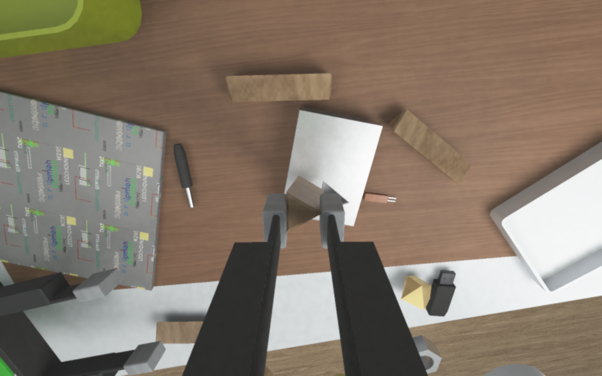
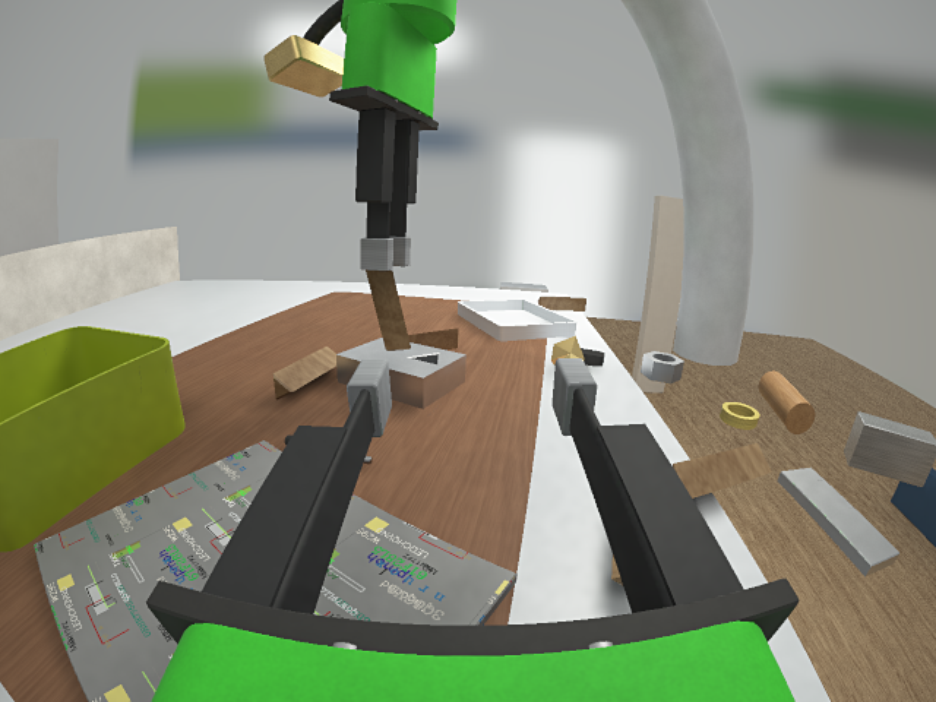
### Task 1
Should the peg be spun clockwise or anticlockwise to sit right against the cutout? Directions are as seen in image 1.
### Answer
clockwise
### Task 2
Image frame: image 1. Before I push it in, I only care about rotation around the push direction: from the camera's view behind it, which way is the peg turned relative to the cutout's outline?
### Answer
Counterclockwise
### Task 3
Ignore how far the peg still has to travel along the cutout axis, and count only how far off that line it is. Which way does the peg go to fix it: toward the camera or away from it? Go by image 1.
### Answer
Away from the camera, 14 mm.
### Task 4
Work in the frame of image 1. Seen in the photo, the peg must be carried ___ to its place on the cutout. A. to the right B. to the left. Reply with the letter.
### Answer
A
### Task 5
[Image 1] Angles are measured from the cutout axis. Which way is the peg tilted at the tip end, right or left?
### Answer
Right
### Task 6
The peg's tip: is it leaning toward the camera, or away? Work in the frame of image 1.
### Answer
away
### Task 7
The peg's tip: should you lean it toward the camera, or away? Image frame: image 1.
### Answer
toward
